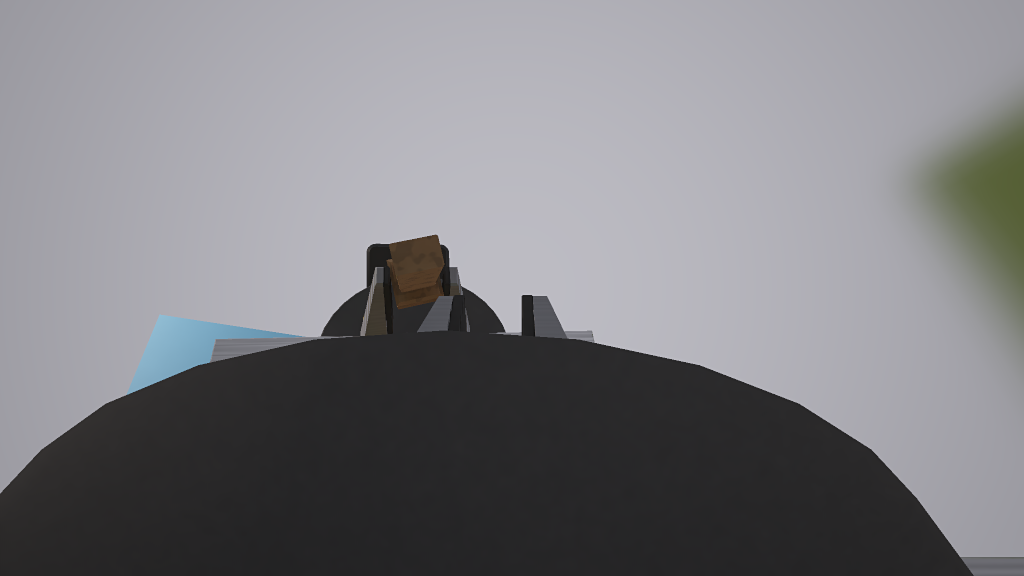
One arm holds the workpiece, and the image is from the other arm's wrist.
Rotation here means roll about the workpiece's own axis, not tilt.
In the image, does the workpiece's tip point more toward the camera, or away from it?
Toward
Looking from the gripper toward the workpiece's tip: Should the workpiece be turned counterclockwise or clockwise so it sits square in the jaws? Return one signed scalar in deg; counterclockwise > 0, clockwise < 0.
12
